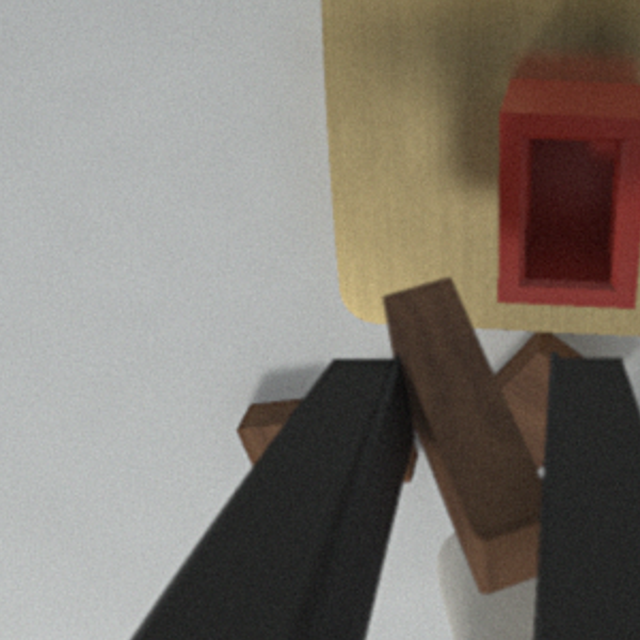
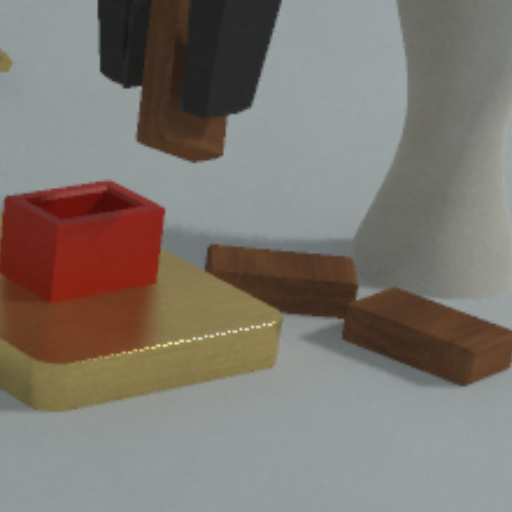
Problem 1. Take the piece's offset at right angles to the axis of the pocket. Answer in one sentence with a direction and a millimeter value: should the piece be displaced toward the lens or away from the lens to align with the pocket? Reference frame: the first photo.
It should be displaced 10 mm toward the lens.
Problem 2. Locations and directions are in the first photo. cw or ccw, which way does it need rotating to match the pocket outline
cw
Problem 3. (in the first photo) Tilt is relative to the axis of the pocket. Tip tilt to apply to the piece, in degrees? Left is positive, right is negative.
-28.3°
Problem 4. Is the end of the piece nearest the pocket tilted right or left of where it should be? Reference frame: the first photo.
left
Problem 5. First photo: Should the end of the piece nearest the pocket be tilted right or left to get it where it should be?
right
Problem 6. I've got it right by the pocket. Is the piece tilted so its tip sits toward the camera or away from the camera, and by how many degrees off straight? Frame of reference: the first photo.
Tip toward the camera, 18.0°
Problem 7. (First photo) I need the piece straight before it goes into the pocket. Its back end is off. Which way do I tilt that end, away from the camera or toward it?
Toward the camera.
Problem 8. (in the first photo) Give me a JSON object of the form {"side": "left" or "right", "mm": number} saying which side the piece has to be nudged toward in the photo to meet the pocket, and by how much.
{"side": "right", "mm": 14}
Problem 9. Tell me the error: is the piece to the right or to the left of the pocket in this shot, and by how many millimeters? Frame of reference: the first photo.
To the left, 14 millimeters
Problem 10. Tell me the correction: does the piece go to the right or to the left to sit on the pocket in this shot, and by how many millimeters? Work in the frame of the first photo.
To the right, 14 millimeters
